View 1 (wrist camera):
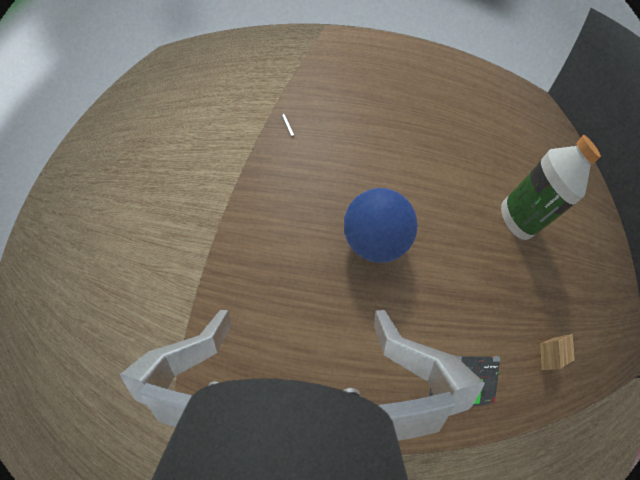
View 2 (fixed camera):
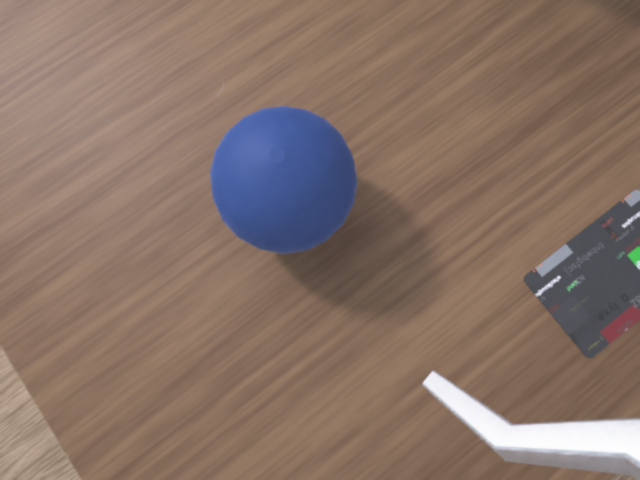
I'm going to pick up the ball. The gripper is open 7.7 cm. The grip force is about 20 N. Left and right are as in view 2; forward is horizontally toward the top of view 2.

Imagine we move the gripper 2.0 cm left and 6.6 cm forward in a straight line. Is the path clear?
Yes
